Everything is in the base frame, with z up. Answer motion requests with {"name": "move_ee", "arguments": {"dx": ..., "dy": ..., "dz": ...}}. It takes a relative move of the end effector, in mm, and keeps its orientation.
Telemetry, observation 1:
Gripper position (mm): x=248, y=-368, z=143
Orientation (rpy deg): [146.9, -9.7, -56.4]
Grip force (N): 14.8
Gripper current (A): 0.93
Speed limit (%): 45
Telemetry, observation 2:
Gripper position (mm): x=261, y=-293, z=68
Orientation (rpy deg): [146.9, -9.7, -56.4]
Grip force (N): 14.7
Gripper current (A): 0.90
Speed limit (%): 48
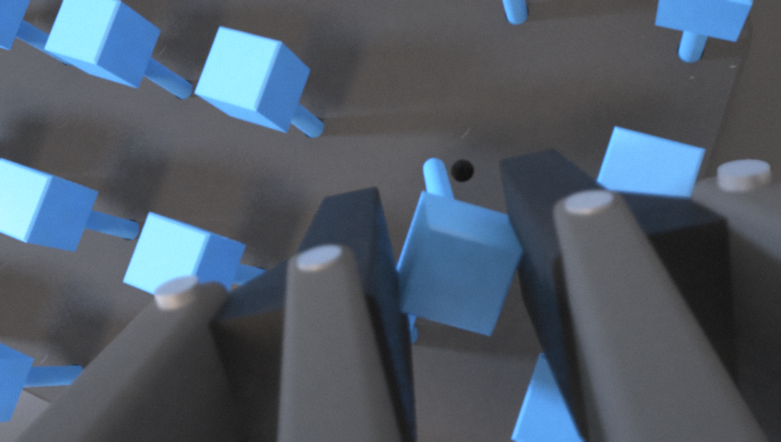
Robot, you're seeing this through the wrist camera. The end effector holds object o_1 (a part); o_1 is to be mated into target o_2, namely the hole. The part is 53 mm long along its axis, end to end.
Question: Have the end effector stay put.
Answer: {"name": "move_ee", "arguments": {"dx": 0, "dy": 0, "dz": 0}}
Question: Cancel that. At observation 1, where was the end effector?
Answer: x=248, y=-368, z=143
